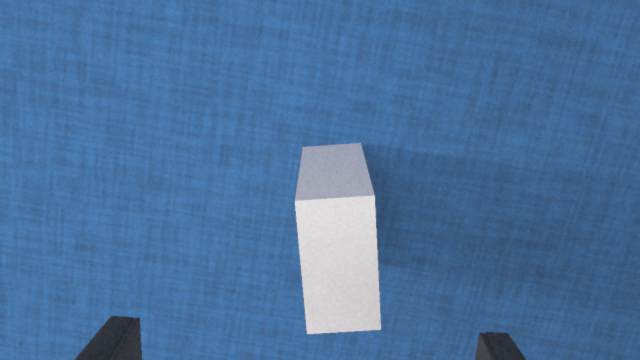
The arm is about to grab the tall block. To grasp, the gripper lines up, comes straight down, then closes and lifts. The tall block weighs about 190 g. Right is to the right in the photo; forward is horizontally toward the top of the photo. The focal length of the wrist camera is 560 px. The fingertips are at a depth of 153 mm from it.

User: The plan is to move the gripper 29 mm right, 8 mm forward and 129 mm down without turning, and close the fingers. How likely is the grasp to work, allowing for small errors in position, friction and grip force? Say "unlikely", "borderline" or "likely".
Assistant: likely
